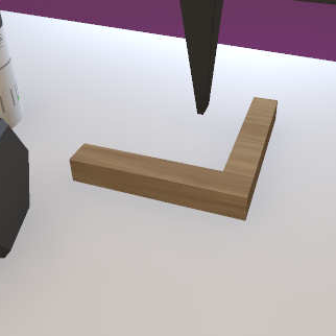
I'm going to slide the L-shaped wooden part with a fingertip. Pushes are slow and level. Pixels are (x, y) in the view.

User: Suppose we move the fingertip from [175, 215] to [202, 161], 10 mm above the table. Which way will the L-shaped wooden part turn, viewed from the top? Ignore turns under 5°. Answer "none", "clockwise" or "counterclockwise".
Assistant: none
